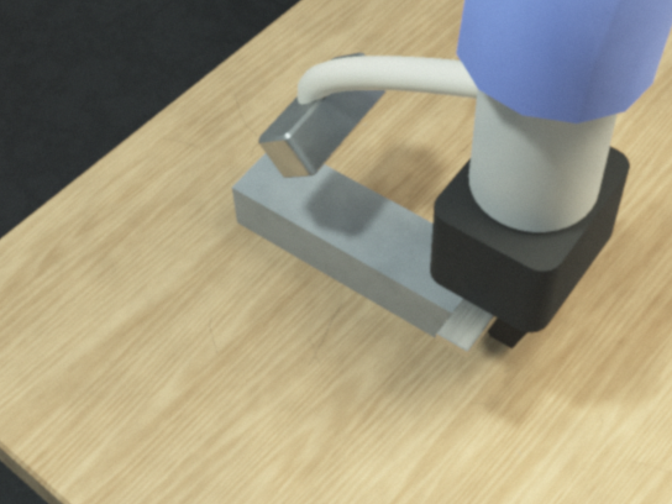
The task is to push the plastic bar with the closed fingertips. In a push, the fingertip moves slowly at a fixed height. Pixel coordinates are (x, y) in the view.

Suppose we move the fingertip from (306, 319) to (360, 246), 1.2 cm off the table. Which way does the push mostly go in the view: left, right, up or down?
up

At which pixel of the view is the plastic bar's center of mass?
(362, 240)

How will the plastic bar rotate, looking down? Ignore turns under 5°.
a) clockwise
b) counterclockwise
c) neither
c
